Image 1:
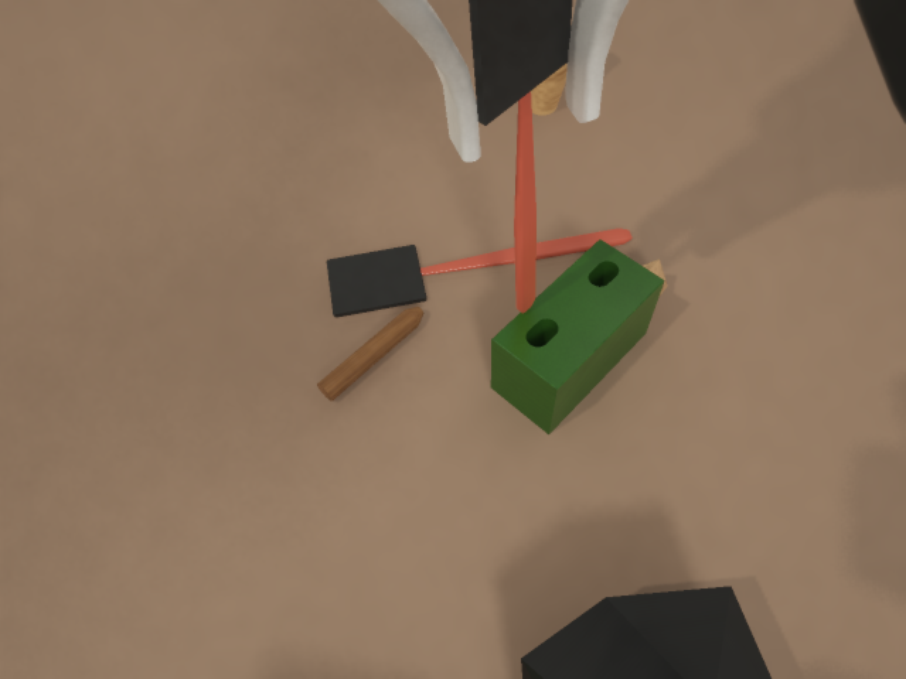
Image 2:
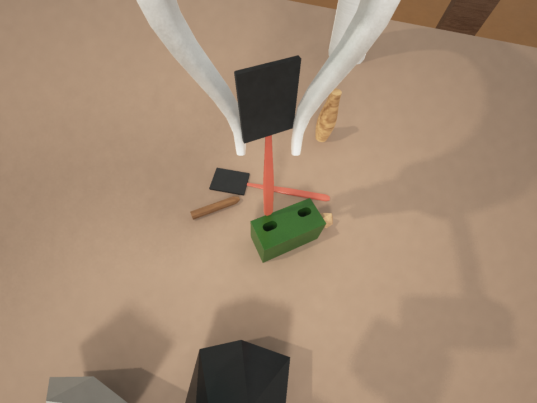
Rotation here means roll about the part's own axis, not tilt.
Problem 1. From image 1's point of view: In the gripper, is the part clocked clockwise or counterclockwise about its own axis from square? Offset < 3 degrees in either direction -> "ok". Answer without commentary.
Counterclockwise
